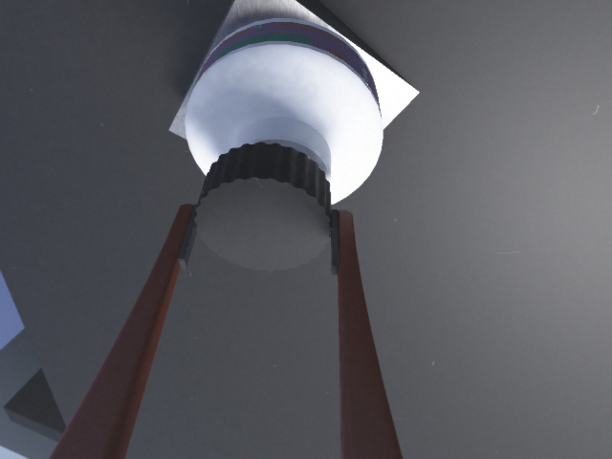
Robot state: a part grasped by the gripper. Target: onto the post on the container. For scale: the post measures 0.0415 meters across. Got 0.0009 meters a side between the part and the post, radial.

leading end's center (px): (268, 194)
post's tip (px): (279, 181)
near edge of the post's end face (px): (285, 140)
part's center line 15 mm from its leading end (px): (264, 222)
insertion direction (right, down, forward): [0.04, -0.74, 0.68]
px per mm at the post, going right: 2.5
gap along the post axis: 9.4 mm
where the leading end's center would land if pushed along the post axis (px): (270, 178)
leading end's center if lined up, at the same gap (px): (277, 197)
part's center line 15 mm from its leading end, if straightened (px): (264, 222)
